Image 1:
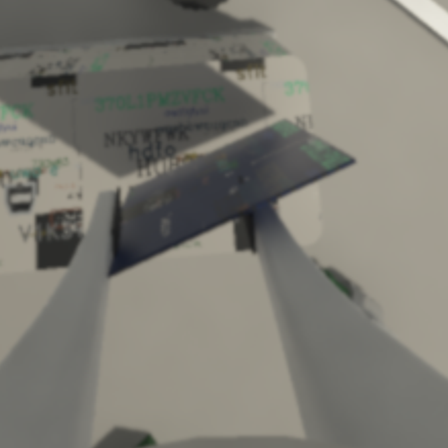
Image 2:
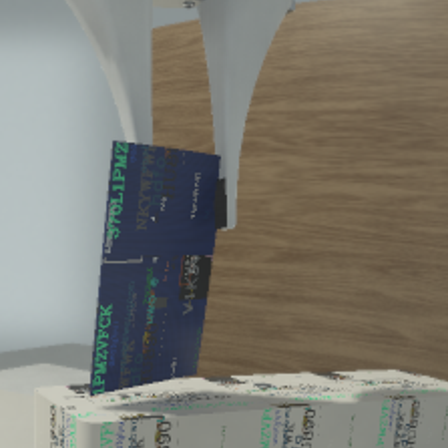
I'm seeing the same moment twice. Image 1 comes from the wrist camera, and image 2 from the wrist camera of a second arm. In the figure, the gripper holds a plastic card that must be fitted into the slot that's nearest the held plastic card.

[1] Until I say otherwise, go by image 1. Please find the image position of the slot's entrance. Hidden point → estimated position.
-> (212, 181)
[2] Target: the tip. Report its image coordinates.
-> (209, 154)
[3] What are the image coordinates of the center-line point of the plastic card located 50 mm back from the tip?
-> (217, 183)
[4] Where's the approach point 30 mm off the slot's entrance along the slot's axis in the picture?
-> (219, 221)
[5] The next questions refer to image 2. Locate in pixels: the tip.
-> (146, 384)
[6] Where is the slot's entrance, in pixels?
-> (132, 393)
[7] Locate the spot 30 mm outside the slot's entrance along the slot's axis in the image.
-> (135, 315)
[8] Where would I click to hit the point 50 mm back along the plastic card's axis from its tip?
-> (162, 250)
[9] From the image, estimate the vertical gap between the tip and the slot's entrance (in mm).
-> 5.4 mm
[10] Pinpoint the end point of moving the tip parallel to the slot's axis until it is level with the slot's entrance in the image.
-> (145, 398)
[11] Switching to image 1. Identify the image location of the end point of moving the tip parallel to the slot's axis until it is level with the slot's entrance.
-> (208, 148)
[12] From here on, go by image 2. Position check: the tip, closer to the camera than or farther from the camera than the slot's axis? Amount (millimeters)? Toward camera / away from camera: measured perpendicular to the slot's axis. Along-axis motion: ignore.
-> closer, 8.9 mm
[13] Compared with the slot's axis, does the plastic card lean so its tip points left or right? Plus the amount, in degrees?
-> left, 5 degrees
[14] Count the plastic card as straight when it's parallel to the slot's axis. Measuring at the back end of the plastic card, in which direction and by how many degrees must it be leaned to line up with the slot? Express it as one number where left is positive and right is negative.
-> +5°
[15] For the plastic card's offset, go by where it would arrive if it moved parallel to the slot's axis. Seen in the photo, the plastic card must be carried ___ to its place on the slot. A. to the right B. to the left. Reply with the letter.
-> B
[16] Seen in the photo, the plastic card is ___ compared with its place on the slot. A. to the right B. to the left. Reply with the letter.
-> A
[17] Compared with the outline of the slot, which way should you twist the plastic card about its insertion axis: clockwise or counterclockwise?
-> Twist it clockwise.
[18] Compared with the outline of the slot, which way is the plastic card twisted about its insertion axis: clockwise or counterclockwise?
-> It's twisted counterclockwise.
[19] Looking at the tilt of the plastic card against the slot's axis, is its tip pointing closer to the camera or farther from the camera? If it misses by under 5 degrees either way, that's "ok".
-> farther
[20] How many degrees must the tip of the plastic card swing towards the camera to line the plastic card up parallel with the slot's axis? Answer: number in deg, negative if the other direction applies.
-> 8
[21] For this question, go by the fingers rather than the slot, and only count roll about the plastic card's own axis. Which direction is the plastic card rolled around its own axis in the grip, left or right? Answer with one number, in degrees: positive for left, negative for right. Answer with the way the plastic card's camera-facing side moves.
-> -17
